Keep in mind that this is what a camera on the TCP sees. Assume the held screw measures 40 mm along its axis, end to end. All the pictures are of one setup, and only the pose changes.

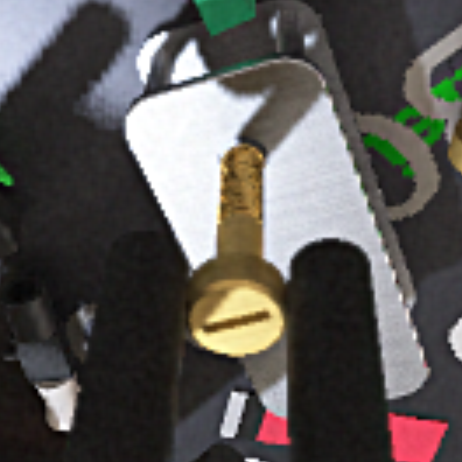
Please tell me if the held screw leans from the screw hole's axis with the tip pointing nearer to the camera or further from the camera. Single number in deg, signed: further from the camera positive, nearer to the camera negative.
0

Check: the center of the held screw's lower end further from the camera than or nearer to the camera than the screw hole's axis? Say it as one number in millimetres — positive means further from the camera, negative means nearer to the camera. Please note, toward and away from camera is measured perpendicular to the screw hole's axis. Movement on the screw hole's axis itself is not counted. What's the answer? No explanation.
0.0

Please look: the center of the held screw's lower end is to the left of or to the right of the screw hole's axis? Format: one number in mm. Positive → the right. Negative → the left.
0.0

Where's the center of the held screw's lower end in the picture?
(243, 161)

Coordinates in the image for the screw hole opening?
(243, 157)

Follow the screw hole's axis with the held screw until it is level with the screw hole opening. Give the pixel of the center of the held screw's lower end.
(243, 157)

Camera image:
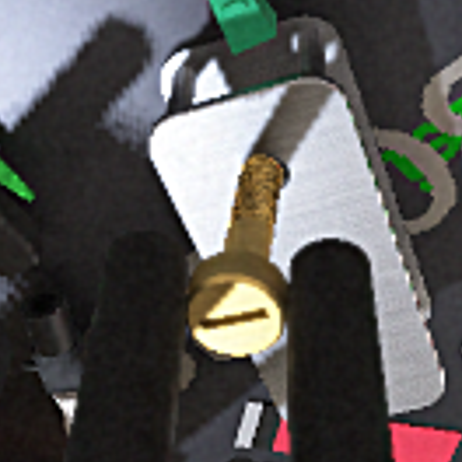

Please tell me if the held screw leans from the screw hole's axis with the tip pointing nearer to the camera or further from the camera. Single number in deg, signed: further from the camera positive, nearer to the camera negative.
4

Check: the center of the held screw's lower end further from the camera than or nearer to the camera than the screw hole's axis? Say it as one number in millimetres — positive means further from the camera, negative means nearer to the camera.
-1.5

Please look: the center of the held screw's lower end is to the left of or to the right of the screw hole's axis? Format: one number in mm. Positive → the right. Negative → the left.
-0.8

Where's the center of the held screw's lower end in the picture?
(261, 173)

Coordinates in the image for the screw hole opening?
(265, 175)

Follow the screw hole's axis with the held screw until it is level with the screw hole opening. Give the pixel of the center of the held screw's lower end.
(261, 168)

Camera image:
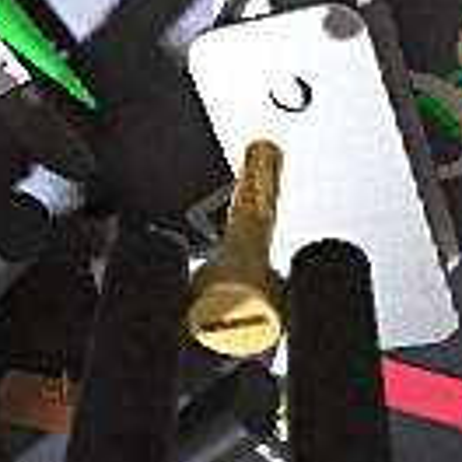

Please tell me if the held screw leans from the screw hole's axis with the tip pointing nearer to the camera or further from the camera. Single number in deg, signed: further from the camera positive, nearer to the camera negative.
-2

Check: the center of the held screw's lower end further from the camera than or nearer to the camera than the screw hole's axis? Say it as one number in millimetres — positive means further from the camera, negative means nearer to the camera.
-1.1

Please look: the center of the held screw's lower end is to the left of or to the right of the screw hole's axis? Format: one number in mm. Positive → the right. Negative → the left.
-1.5

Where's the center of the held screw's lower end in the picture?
(263, 154)

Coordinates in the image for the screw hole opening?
(291, 94)

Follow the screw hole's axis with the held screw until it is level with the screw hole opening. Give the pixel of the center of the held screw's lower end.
(285, 87)
